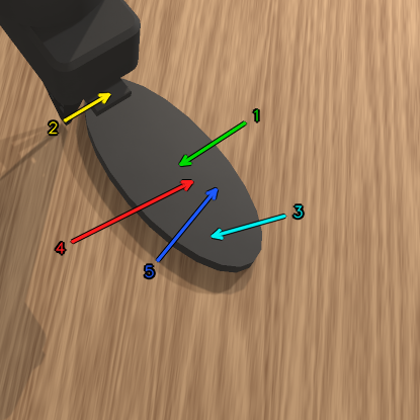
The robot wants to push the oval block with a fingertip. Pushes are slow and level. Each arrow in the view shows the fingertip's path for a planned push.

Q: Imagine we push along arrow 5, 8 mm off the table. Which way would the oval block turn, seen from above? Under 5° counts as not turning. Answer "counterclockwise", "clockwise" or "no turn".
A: counterclockwise
